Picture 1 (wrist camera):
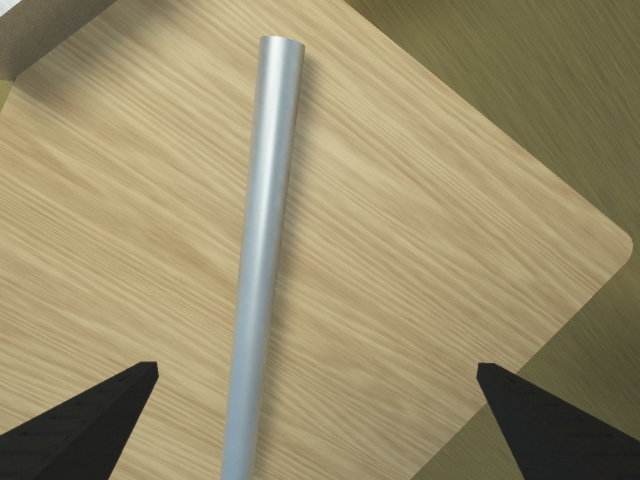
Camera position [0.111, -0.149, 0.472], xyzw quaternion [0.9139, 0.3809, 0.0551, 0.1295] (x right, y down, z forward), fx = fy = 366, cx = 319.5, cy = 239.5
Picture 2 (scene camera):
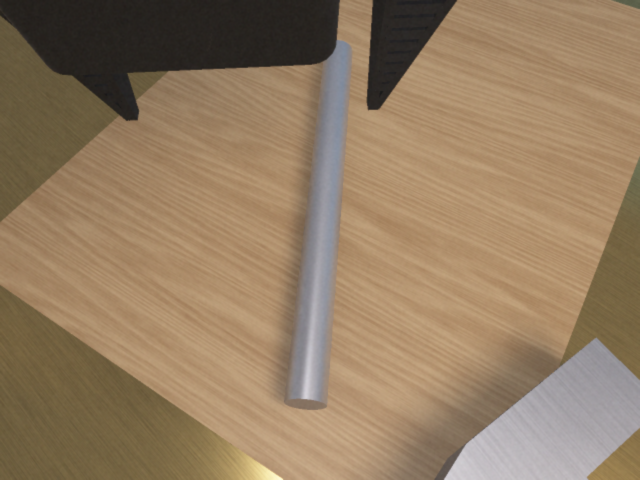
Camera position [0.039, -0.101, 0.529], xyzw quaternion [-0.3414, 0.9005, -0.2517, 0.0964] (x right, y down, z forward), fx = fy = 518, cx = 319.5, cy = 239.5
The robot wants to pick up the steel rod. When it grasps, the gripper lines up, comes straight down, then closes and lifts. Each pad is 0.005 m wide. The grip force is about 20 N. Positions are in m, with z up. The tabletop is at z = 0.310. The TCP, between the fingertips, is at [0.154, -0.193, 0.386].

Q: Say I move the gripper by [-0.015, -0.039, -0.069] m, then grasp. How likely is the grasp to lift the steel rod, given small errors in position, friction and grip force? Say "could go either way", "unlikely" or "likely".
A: likely

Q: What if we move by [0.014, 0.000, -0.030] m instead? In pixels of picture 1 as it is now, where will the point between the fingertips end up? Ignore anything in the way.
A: [345, 342]

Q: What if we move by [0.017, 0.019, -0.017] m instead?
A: [397, 332]

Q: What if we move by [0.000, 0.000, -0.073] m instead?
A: [318, 272]

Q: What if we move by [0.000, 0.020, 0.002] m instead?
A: [371, 328]

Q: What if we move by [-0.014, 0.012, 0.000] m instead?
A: [311, 309]

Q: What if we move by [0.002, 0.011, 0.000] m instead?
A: [353, 349]
